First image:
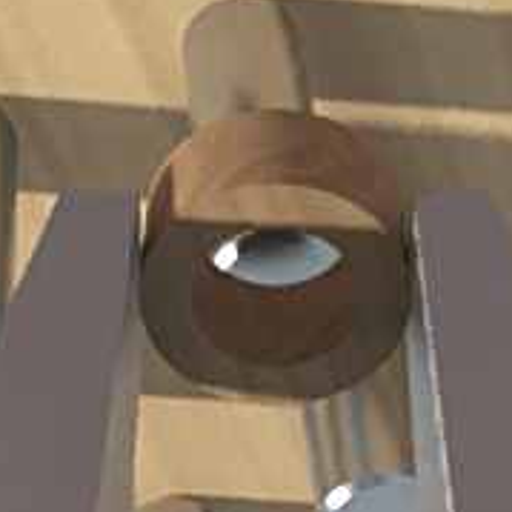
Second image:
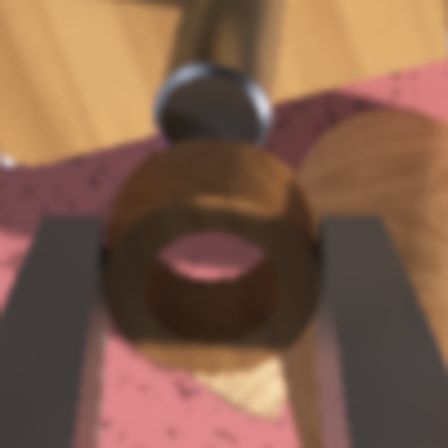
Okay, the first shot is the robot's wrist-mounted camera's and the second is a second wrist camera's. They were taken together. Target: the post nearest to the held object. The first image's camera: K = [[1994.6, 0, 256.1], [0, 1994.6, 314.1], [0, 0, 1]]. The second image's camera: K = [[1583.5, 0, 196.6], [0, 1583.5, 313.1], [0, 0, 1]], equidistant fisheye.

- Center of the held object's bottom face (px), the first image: (275, 218)
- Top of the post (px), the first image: (277, 290)
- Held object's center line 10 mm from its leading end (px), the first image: (275, 290)
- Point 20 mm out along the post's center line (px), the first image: (301, 448)
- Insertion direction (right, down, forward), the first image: [-0.08, -0.63, 0.77]
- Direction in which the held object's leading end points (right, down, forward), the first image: [0.01, -0.59, 0.81]
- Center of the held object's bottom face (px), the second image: (212, 226)
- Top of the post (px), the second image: (210, 121)
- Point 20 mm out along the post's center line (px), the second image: (189, 221)
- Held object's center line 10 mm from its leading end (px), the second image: (211, 282)
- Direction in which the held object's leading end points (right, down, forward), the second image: [0.01, -0.59, 0.81]
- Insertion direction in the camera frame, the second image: [0.10, -0.55, 0.83]
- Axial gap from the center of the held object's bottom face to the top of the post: 3.5 mm
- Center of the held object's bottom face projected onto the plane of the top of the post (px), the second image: (215, 209)
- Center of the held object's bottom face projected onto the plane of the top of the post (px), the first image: (271, 193)
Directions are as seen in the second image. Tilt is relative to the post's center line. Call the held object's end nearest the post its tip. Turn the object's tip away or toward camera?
away
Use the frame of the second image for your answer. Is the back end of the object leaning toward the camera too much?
No
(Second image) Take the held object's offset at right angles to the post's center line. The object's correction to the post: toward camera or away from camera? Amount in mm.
Toward camera, 9.9 mm.
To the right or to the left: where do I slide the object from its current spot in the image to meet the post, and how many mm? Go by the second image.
To the left, 2.2 mm
